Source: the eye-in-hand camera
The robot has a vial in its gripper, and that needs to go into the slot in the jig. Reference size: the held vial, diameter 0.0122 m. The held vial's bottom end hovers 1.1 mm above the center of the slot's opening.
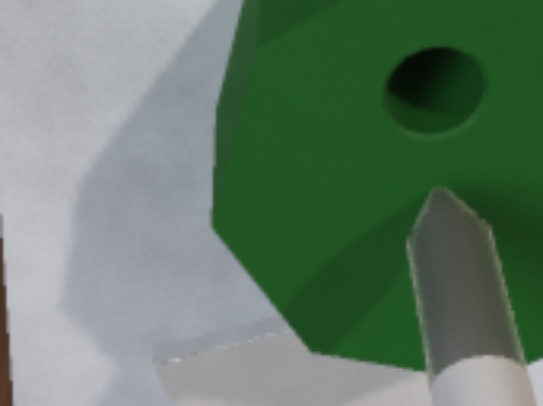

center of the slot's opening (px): (435, 94)
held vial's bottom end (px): (439, 193)
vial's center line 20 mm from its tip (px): (458, 286)
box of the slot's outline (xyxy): [385, 49, 484, 136]
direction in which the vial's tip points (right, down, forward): [0.00, -0.69, 0.72]
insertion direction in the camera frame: [0.00, -0.63, 0.78]
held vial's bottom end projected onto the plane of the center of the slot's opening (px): (438, 189)
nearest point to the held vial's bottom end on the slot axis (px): (436, 98)
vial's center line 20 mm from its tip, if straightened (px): (460, 277)

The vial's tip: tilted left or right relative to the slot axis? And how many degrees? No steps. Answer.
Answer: 1.6 deg right

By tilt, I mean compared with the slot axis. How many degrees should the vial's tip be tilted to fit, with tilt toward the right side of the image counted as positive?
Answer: -1.6°

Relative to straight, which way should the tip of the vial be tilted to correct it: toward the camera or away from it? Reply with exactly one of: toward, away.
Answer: away

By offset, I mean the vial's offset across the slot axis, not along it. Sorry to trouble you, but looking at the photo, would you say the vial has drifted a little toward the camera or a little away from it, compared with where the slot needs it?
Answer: away

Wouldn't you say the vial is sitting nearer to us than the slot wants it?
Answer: No
